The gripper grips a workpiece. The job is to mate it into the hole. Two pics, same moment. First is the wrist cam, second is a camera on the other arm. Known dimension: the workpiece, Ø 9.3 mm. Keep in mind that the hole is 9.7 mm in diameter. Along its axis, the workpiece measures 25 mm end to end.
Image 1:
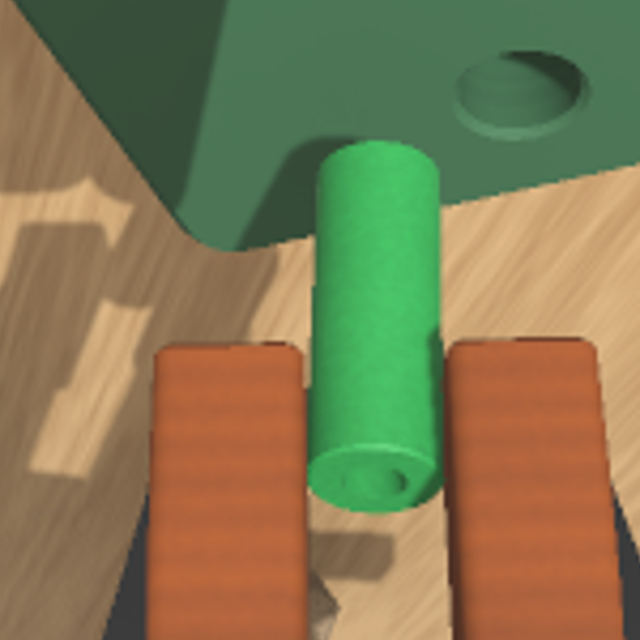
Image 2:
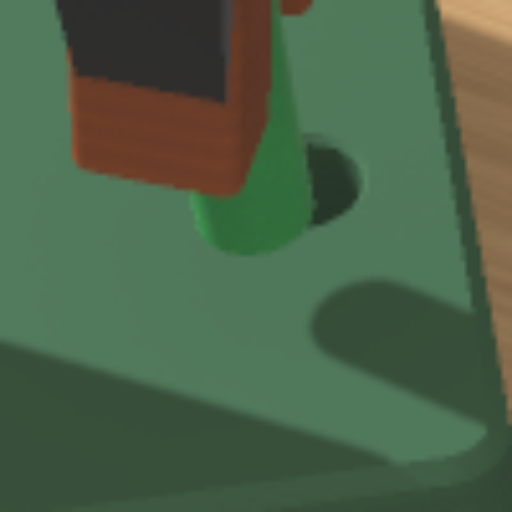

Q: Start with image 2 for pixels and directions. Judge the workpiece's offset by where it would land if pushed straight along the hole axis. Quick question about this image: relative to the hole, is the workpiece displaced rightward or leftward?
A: It's displaced leftward.

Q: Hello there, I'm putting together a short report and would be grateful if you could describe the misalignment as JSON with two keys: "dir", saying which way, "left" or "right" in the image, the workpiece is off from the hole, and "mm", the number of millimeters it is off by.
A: {"dir": "left", "mm": 4}

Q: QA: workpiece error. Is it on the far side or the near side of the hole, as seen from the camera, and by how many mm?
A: Near side, 11 mm

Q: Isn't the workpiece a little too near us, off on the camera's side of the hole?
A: Yes

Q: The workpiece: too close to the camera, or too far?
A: Too close
